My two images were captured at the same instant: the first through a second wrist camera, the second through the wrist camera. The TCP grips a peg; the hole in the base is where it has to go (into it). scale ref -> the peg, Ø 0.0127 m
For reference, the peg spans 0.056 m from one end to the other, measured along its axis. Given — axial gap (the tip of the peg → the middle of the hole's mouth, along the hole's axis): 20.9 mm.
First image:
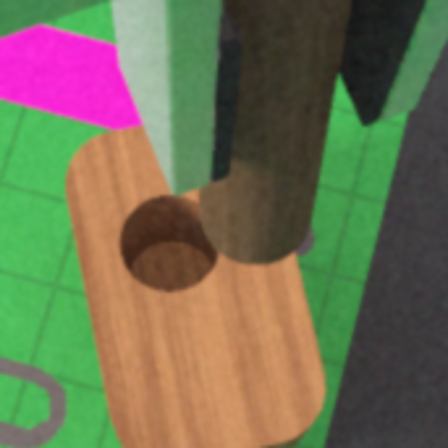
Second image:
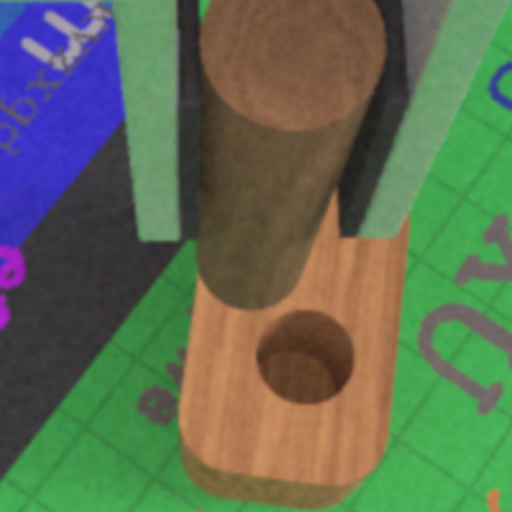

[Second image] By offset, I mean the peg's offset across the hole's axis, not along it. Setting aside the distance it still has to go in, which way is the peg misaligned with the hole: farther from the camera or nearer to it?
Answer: Farther
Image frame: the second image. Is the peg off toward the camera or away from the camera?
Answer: away from the camera
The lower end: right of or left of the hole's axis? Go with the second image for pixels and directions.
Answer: left
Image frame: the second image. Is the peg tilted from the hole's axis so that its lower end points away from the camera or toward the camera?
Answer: away
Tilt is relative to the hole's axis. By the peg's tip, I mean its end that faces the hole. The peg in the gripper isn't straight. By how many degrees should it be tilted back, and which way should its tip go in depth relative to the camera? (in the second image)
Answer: 5°, tip toward the camera
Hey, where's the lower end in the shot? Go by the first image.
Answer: (256, 212)
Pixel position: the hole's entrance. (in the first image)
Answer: (170, 242)
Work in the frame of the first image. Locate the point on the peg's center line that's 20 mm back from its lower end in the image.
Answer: (261, 129)
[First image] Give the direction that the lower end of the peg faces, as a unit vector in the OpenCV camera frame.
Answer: [0.00, 0.32, 0.95]
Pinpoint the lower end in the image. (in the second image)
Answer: (250, 257)
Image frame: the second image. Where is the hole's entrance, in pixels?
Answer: (305, 356)
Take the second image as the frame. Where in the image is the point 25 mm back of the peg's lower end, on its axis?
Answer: (264, 188)
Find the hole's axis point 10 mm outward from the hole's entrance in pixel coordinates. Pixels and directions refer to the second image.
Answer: (313, 335)
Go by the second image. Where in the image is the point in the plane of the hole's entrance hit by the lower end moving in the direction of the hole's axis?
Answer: (242, 312)
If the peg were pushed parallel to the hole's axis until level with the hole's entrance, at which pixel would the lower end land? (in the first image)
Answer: (246, 264)
